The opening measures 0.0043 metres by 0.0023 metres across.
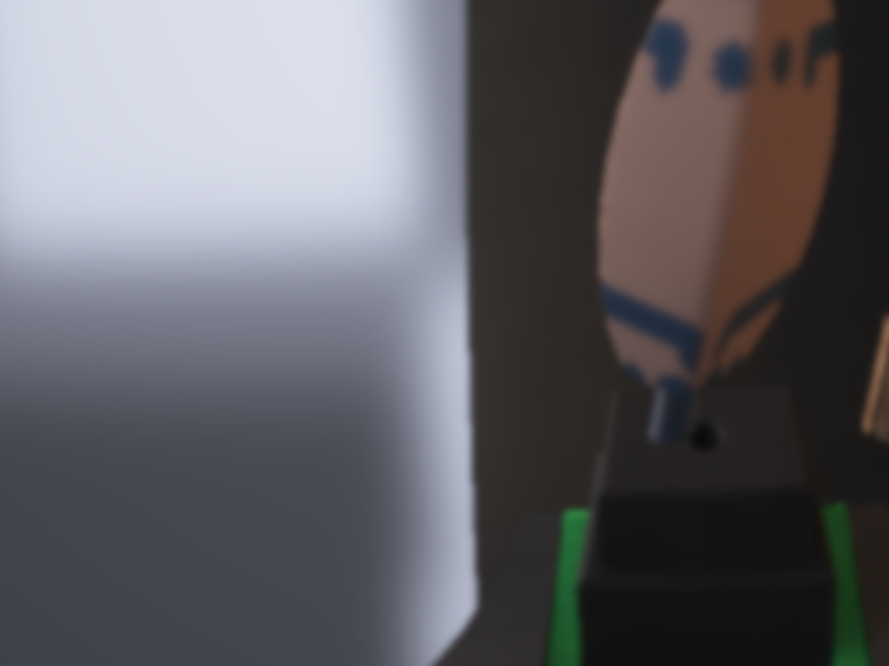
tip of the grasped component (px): (673, 429)
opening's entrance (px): (704, 435)
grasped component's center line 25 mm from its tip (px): (746, 36)
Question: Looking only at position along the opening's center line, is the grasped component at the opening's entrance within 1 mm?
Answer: no
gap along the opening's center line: 5.7 mm
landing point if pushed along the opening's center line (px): (675, 507)
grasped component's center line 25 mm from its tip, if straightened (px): (661, 18)
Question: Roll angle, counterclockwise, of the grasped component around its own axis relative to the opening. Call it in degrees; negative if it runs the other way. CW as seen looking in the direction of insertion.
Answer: -31
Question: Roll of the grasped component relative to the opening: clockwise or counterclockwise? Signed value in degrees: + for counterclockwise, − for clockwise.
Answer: -31
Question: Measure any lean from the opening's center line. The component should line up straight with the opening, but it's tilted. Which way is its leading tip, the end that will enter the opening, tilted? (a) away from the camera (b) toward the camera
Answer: a
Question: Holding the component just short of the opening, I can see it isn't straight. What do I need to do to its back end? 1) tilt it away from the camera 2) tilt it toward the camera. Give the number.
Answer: 1
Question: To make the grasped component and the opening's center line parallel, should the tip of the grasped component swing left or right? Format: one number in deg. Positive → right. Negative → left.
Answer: 10
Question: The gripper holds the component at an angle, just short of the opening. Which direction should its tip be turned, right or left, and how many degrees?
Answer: Right, 10 degrees
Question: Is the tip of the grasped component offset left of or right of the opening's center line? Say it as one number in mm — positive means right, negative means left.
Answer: -1.9
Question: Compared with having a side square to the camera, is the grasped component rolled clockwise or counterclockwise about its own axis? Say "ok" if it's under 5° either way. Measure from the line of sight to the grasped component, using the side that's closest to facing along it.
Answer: clockwise
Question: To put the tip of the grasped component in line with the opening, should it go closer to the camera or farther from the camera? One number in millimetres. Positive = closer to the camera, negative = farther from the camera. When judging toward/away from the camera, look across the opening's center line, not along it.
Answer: -9.6
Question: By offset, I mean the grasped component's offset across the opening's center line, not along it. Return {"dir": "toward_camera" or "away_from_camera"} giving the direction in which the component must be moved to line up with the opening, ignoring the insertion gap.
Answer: {"dir": "away_from_camera"}
